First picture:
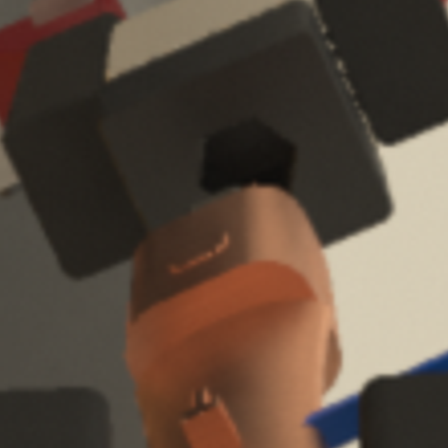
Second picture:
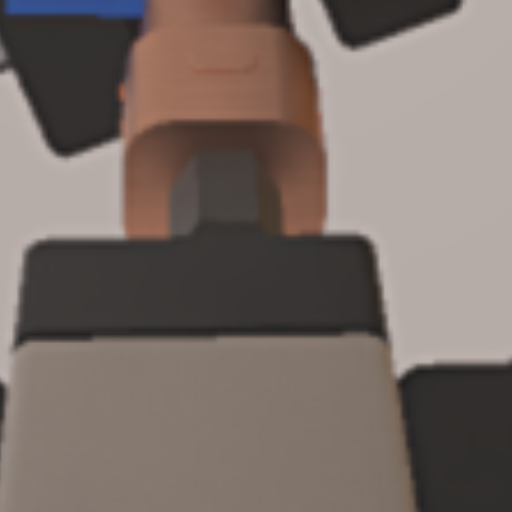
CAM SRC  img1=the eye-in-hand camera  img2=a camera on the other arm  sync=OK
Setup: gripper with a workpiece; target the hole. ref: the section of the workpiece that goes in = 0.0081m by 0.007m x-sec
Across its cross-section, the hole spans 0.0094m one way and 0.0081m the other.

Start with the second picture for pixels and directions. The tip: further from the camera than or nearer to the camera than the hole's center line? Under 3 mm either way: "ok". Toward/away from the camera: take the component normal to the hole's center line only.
ok
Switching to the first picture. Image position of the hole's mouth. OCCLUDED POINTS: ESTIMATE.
(247, 168)
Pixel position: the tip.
(230, 229)
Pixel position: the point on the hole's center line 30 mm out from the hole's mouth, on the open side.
(255, 329)
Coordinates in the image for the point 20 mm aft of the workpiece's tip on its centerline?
(233, 346)
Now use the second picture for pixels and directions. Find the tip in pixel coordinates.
(227, 262)
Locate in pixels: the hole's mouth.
(201, 369)
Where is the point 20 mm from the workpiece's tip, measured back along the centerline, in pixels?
(221, 103)
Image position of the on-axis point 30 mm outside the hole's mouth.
(197, 110)
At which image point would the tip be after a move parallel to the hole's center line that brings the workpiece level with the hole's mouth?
(231, 369)
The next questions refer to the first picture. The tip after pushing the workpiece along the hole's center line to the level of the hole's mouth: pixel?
(228, 177)
